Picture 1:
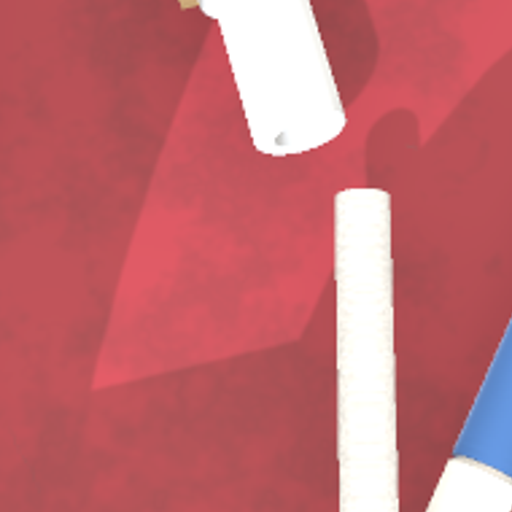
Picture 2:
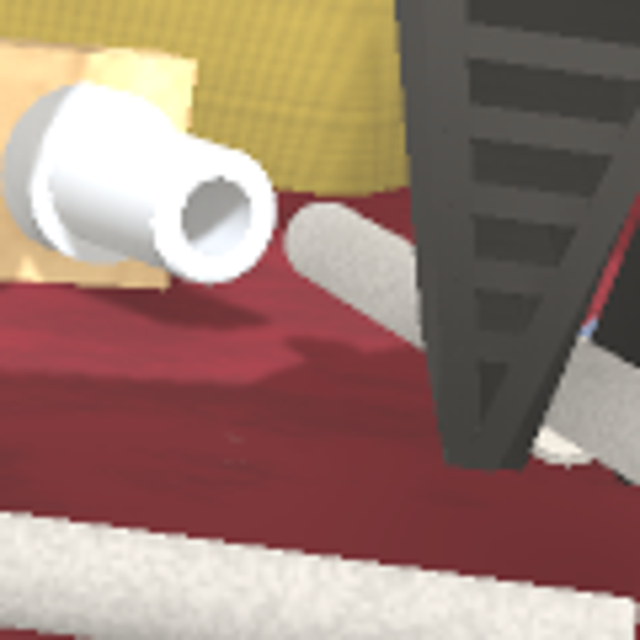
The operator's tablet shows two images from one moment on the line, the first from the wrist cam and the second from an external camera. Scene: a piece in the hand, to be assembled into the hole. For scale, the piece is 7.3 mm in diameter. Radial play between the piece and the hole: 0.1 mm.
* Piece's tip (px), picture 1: (362, 197)
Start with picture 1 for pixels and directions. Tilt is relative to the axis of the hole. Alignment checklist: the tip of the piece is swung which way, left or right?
right
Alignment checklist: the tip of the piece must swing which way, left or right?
left
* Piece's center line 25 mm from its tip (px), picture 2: (391, 281)
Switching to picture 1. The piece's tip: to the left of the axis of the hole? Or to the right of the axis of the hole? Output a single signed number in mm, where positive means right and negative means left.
5.4
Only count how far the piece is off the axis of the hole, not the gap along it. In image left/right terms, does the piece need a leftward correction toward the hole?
Yes
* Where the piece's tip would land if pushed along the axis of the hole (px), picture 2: (267, 221)
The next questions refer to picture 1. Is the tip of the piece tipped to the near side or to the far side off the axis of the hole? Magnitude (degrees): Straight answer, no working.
1° to the far side
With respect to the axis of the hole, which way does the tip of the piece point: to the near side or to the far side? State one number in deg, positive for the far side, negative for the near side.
1
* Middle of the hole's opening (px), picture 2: (216, 217)
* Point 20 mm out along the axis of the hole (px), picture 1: (342, 270)
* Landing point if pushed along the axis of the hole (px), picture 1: (339, 124)
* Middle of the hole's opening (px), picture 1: (301, 134)
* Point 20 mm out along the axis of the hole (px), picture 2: (319, 253)
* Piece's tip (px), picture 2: (323, 241)
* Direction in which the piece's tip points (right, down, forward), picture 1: [-0.03, -0.96, 0.26]
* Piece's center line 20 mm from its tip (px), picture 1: (365, 344)
